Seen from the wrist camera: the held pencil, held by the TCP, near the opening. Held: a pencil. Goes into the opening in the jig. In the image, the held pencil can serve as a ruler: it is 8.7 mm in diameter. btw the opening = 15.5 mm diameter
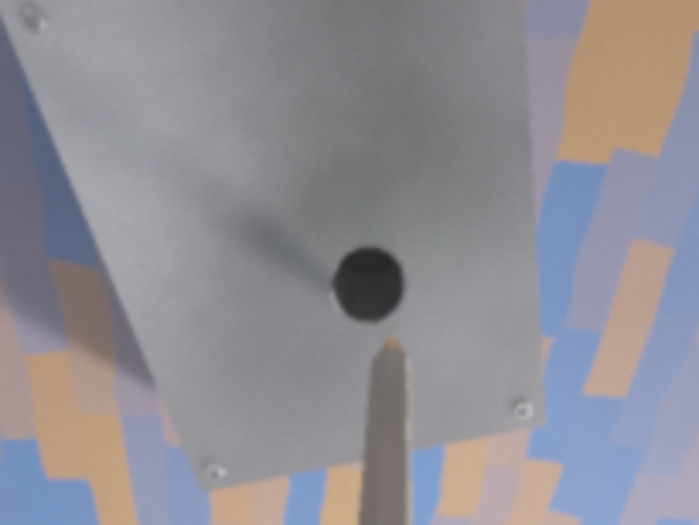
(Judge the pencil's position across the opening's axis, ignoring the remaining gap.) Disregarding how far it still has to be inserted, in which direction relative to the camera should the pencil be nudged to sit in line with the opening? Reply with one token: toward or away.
toward
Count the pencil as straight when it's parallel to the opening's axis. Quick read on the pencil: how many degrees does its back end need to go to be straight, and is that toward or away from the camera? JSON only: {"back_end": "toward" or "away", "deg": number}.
{"back_end": "toward", "deg": 1.7}
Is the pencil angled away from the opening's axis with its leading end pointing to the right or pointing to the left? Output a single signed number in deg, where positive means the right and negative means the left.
2.7
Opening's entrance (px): (368, 286)
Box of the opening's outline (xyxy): [332, 247, 404, 323]
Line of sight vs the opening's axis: 17.4°
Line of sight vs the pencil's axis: 22.2°
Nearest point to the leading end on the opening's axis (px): (368, 290)
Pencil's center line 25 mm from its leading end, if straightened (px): (396, 381)
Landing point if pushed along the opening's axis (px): (392, 329)
